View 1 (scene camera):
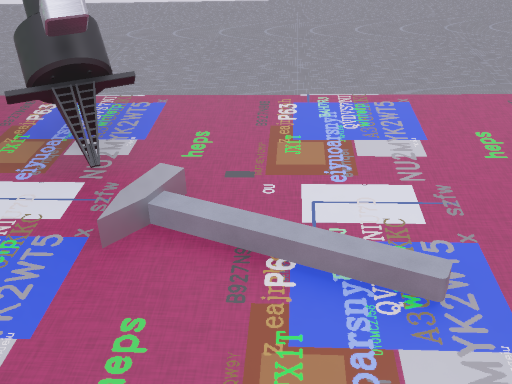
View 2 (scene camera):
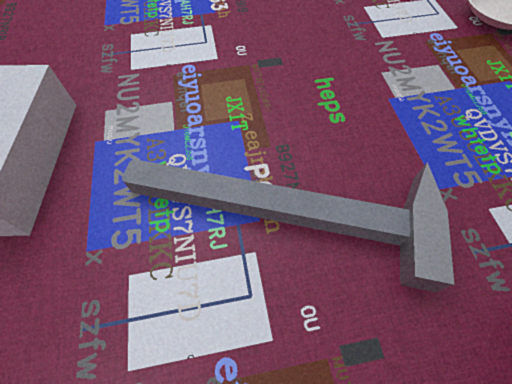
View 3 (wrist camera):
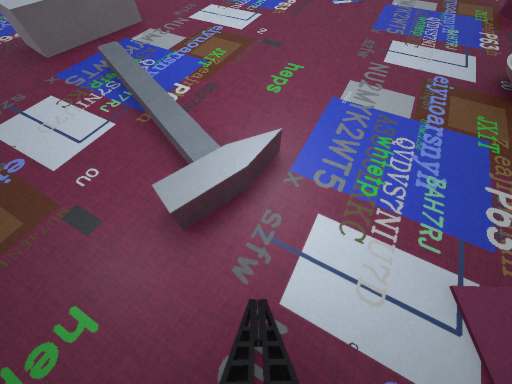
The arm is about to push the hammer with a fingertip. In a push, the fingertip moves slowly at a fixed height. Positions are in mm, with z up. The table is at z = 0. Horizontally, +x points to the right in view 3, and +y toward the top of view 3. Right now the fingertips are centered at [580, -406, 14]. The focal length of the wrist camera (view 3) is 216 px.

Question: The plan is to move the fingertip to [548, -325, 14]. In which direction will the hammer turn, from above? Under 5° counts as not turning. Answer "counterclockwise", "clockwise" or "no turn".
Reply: no turn

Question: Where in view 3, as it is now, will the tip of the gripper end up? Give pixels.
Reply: [212, 175]

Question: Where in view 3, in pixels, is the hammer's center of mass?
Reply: [206, 163]

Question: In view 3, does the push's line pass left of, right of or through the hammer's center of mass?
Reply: Through it

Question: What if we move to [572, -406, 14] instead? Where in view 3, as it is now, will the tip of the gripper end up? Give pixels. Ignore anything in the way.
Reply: [242, 302]
